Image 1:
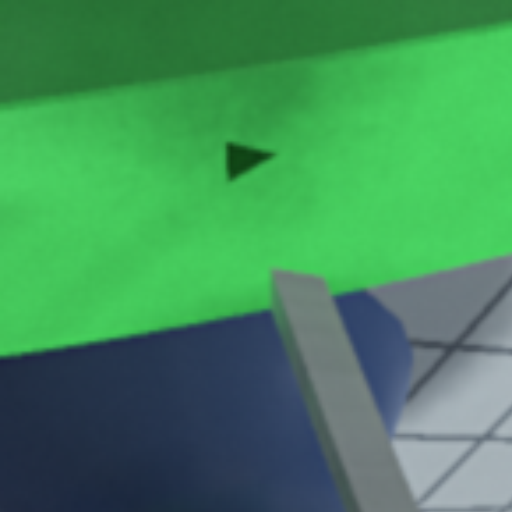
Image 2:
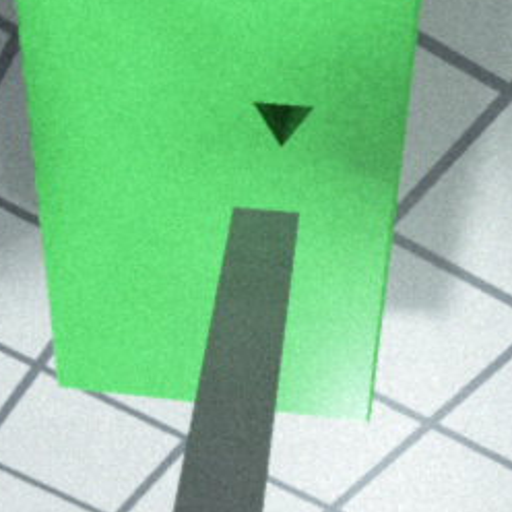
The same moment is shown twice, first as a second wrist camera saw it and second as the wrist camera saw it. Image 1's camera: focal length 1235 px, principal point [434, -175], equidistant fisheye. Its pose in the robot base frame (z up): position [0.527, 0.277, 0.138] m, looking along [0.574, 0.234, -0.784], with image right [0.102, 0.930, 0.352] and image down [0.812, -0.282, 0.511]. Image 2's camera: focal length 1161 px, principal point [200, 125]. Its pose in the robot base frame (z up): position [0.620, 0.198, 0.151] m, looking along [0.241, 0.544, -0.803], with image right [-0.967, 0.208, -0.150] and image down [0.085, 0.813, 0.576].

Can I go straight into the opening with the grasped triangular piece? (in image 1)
Yes. It's lined up and straight, so slide it straight in.
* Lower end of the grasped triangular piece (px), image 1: [288, 283]
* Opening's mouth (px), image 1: [243, 160]
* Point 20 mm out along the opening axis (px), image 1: [286, 281]
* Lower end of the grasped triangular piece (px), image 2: [265, 224]
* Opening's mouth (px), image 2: [282, 119]
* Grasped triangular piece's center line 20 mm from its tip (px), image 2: [244, 356]
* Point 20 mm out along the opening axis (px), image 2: [266, 221]
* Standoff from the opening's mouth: 20.4 mm
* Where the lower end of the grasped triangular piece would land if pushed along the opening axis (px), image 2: [282, 119]
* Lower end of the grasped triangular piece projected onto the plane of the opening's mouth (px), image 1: [244, 159]
